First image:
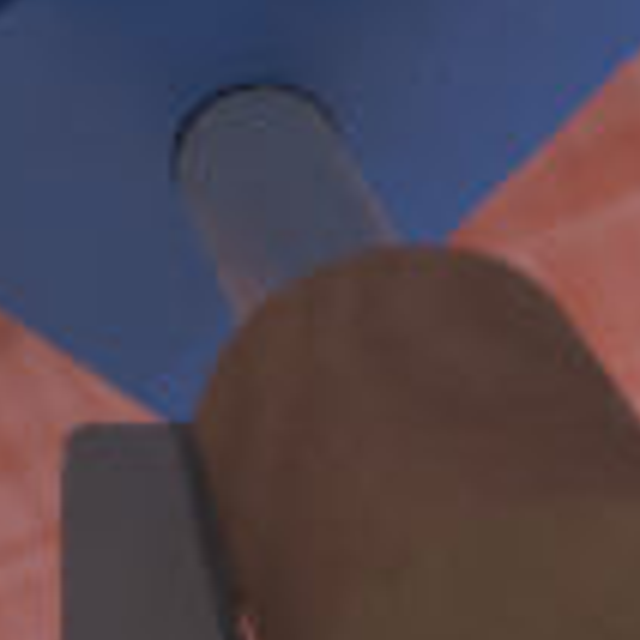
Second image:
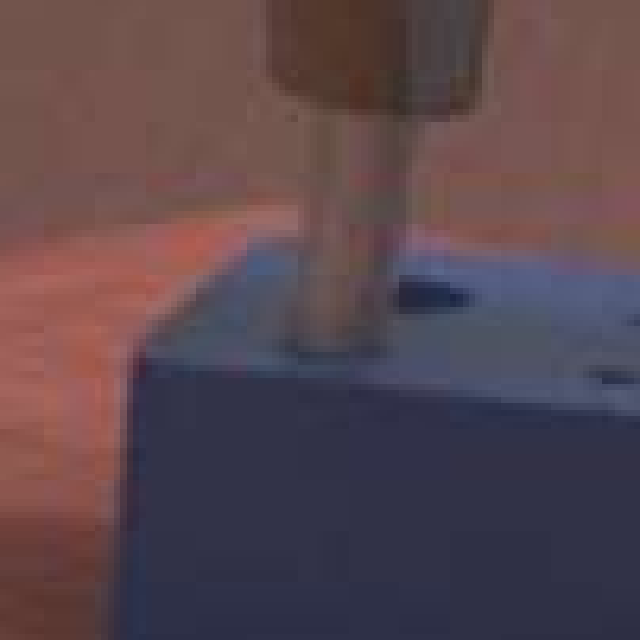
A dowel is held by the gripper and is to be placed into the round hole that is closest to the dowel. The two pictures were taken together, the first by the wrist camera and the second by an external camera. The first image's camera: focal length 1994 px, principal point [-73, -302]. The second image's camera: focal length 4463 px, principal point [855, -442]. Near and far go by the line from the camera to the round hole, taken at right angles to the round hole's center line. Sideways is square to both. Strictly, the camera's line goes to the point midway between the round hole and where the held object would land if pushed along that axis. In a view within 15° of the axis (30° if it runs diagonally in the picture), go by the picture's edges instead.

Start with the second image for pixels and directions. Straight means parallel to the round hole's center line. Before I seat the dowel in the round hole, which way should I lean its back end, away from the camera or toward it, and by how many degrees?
Away from the camera, by 3 degrees.
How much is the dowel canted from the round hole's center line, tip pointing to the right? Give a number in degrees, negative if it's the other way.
-3
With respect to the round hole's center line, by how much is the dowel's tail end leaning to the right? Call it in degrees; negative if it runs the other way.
+3
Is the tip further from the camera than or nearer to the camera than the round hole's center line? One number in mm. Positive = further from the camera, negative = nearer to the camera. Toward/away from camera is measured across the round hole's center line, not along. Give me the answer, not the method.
0.0
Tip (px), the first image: [256, 161]
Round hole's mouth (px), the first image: [255, 156]
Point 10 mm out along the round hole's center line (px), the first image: [288, 244]
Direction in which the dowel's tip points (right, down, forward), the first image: [-0.11, -0.30, 0.95]
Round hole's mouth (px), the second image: [336, 347]
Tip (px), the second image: [337, 342]
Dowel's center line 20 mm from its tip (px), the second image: [364, 153]
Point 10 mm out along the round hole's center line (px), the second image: [345, 251]
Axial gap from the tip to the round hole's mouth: 0.5 mm
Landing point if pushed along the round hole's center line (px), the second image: [336, 347]
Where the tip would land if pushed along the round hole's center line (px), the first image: [254, 156]
